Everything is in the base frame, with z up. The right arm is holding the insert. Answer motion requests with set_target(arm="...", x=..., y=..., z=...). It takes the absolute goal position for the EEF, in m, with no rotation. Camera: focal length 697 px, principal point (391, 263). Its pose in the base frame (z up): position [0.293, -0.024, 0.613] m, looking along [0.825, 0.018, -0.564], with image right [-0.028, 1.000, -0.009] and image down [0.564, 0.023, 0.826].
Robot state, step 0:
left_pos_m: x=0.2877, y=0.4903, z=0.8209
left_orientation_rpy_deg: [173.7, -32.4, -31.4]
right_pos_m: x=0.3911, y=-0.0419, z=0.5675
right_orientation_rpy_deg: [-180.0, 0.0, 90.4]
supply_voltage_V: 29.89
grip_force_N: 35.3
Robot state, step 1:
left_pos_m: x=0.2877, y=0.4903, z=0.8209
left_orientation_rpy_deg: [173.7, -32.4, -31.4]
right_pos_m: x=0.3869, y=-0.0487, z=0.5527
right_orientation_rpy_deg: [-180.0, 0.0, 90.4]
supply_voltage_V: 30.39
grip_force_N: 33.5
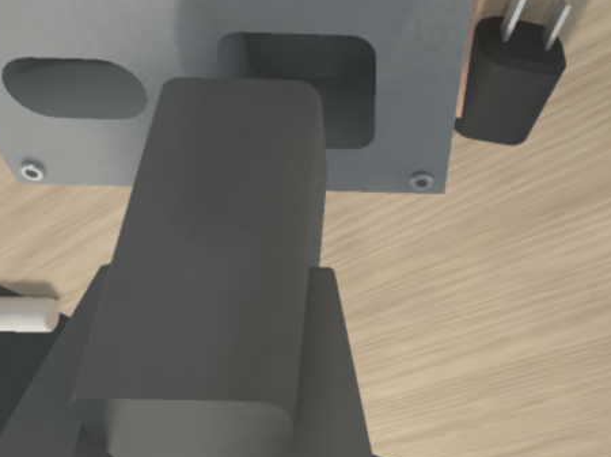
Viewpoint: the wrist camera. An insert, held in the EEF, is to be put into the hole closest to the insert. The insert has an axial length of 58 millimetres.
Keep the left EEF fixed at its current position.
set_target(arm="left", x=0.2877, y=0.4903, z=0.8209)
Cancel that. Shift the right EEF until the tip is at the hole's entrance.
set_target(arm="right", x=0.3837, y=-0.0396, z=0.5448)
